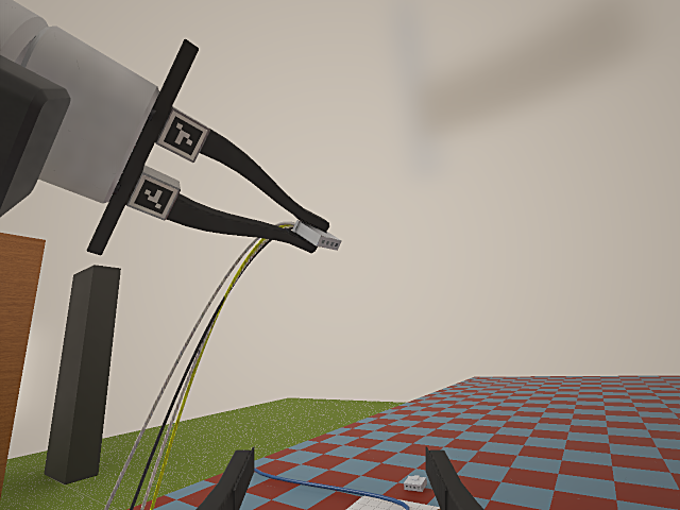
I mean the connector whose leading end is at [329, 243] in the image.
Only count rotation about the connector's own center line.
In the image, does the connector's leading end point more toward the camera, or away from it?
Toward

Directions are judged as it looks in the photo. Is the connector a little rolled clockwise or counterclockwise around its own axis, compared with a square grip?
Counterclockwise

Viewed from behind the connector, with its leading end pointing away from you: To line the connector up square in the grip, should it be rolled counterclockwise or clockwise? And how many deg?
5° counterclockwise
